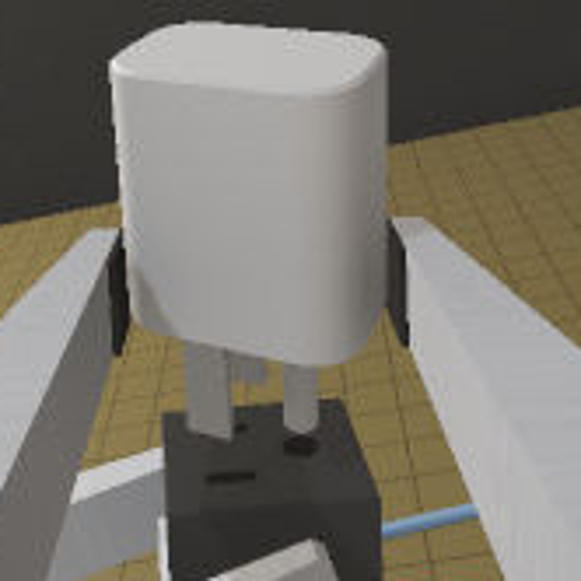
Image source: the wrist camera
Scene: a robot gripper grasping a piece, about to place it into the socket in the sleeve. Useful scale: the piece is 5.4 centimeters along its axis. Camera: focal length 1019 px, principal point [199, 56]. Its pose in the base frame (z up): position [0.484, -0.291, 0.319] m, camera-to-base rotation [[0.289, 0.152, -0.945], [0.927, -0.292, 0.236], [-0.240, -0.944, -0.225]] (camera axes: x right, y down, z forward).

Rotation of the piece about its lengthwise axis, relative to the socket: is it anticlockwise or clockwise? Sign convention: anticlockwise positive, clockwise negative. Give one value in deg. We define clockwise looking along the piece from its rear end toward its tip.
-29

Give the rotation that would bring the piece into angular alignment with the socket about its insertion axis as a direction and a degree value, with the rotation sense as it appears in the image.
anticlockwise 29 deg

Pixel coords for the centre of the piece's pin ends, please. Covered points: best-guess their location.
[262, 414]

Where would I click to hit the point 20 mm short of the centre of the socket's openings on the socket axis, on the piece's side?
[255, 324]

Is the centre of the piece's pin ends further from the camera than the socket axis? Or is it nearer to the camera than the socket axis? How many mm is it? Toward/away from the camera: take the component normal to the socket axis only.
6.0 mm nearer

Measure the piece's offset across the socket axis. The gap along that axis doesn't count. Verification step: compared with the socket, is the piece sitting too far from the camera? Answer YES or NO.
NO

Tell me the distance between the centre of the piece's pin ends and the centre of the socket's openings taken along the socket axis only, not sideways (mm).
9.1

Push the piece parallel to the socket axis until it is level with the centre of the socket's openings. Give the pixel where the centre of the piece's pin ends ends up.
[264, 473]

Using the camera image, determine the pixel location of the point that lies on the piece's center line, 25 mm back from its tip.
[255, 258]

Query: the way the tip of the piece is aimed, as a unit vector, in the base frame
[-0.13, -0.16, -0.98]

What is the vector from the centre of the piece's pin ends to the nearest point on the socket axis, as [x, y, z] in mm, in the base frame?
[-5.8, 1.6, -0.3]

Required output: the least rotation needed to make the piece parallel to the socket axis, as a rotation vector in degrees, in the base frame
[-2, -8, 2]

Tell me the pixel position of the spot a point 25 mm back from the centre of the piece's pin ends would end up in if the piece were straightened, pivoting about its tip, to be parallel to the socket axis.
[254, 246]

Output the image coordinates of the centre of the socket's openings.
[261, 449]

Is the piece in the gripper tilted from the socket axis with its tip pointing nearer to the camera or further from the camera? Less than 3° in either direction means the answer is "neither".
Further

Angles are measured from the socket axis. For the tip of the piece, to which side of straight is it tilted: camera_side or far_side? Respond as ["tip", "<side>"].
["tip", "far_side"]

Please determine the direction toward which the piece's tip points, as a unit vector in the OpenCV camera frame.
[0.05, 0.95, 0.31]

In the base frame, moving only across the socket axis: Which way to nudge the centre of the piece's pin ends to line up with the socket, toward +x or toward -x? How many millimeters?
5.8 mm -x
